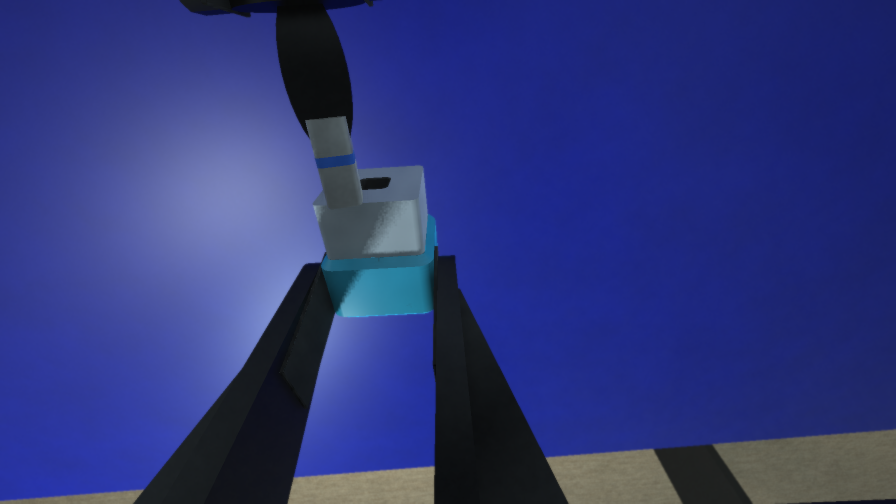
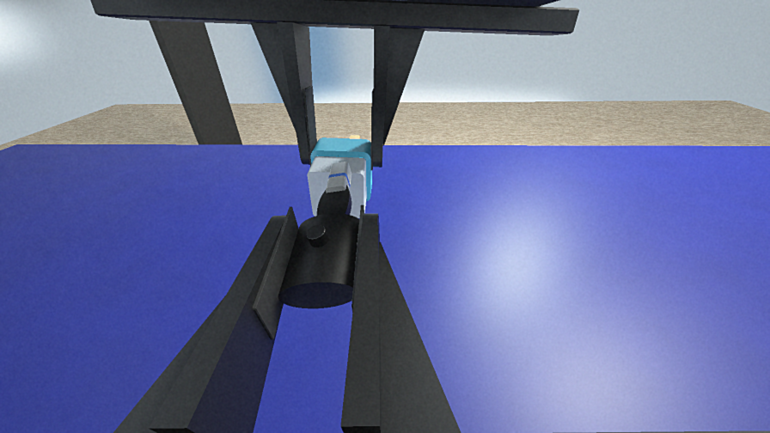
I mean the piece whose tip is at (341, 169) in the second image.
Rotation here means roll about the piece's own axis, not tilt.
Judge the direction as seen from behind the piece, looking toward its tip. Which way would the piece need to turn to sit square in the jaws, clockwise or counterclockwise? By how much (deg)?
8.4 deg clockwise
